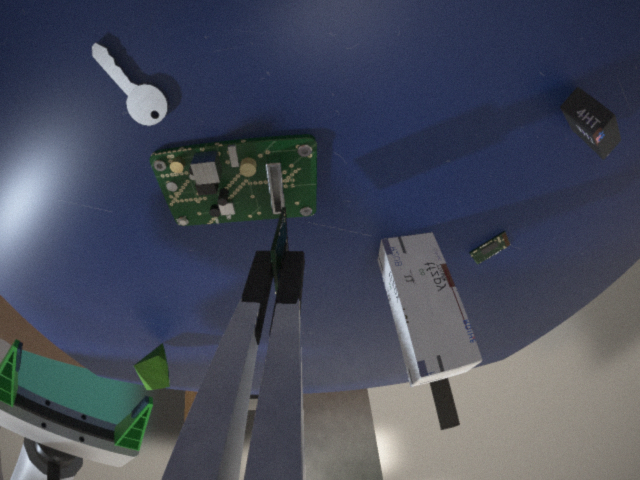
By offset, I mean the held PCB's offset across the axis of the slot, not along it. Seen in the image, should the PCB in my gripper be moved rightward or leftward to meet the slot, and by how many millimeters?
Leftward, 3.9 mm
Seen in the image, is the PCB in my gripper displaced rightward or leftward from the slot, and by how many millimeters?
Rightward, 3.9 mm
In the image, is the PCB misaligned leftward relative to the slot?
No
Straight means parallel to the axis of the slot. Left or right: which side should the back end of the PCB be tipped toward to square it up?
Right
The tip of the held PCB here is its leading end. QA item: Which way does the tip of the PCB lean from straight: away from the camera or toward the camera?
The tip leans 17.1° away from the camera.
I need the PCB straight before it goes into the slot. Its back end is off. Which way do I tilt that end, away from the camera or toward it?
Away from the camera.
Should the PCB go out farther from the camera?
No
